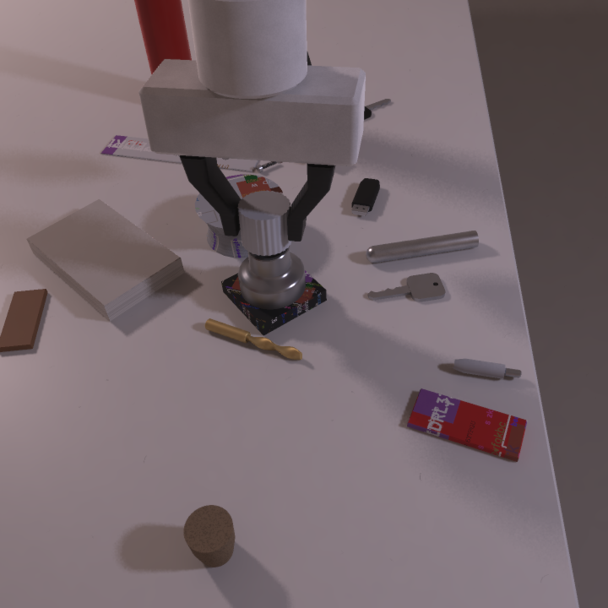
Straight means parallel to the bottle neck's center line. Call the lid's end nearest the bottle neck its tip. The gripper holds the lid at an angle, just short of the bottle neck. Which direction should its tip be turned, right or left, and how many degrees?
Right, 2 degrees

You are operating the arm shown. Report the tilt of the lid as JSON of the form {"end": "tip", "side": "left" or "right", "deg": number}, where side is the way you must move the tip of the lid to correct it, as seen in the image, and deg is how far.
{"end": "tip", "side": "right", "deg": 2}

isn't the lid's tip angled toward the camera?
yes

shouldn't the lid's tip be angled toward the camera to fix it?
no

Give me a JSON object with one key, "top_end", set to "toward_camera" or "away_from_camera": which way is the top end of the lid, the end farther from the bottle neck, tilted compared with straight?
{"top_end": "away_from_camera"}
